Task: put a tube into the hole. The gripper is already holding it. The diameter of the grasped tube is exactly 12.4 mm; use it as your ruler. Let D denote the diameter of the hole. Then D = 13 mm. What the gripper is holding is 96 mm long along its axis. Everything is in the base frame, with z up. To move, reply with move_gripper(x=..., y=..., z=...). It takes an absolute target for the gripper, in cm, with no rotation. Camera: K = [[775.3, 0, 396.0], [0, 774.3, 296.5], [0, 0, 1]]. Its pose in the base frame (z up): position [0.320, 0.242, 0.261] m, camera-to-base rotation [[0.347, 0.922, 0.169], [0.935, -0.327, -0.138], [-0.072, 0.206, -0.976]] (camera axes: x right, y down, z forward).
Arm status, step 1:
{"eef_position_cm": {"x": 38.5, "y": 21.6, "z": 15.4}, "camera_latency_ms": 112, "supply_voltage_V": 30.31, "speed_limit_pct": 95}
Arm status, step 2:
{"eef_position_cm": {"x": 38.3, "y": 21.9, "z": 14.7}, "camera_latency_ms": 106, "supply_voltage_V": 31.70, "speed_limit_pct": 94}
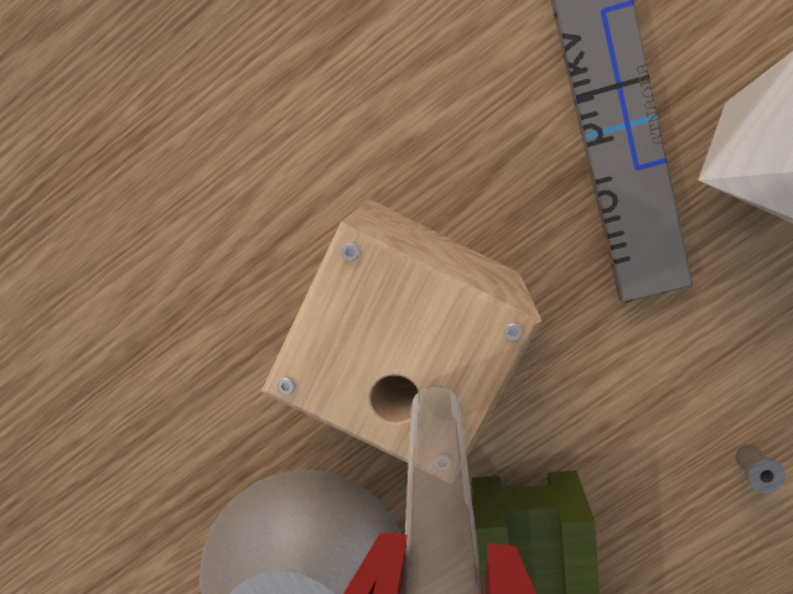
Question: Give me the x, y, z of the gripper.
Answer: {"x": 38.3, "y": 21.9, "z": 14.7}
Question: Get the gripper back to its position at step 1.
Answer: move_gripper(x=38.5, y=21.6, z=15.4)
